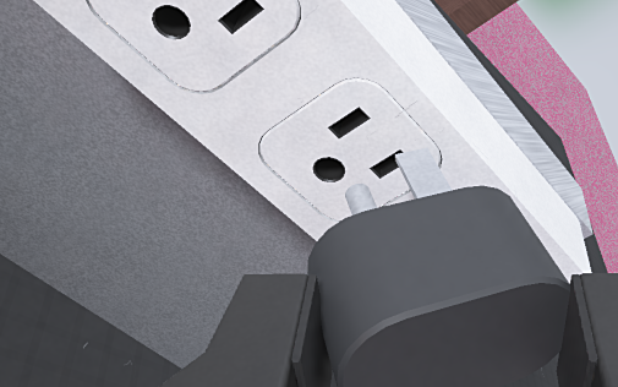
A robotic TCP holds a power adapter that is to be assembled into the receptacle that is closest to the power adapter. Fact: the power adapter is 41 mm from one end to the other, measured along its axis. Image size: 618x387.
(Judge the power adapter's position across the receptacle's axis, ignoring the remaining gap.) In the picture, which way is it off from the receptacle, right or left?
right
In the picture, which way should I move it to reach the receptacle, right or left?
left
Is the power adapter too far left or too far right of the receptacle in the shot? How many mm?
Right, 7.8 mm
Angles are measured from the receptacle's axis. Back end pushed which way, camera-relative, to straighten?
Away from the camera.
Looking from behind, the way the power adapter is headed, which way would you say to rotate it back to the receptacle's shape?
Counterclockwise.
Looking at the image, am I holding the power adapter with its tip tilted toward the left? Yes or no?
Yes
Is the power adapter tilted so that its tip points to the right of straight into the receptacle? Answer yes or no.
no
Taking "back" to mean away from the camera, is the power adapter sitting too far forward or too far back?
too far forward
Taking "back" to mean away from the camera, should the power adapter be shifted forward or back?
back
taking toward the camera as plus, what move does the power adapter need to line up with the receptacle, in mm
-1.8 mm
